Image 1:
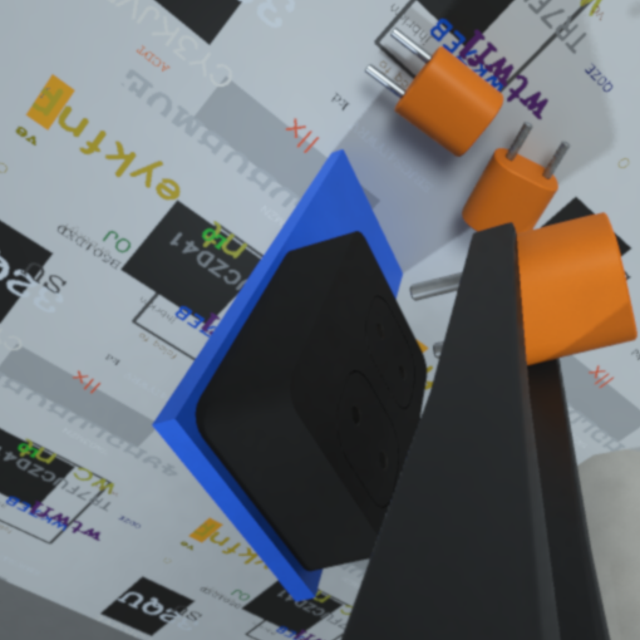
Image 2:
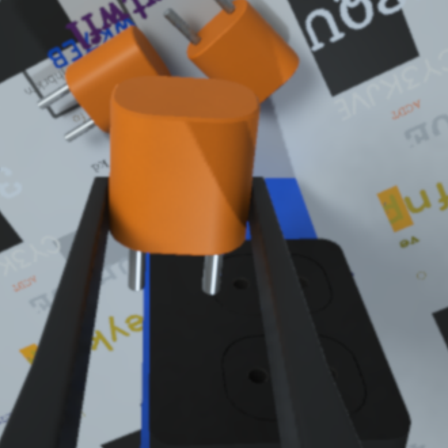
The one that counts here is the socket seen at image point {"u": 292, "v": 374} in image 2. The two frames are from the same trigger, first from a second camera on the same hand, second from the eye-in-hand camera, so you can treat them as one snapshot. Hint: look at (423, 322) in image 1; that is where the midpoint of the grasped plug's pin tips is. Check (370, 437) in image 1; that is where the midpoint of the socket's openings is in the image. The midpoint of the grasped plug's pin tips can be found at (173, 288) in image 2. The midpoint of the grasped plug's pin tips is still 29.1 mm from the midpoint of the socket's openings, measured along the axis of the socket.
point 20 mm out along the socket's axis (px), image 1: (435, 421)
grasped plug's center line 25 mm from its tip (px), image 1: (516, 300)
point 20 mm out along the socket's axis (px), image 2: (298, 317)
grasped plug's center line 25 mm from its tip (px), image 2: (179, 203)
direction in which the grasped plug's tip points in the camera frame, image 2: [-0.06, 0.91, 0.41]
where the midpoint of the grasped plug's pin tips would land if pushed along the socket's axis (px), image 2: (173, 372)
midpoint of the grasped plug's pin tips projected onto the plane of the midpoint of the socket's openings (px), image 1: (322, 350)

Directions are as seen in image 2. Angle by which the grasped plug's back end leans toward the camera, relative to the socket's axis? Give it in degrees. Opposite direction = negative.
-2

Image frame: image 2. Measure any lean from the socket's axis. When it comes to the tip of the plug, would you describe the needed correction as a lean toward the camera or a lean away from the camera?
Away

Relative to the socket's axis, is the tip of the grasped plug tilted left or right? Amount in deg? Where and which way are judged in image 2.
3° left

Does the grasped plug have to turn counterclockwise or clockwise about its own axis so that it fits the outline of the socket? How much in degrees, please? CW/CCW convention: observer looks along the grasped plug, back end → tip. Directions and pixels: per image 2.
2° counterclockwise

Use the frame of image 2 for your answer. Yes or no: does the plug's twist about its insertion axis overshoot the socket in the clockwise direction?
Yes

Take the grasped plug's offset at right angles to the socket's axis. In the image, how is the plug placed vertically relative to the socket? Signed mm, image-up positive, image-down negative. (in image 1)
+26.4 mm

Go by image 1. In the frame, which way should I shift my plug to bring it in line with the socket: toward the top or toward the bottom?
bottom
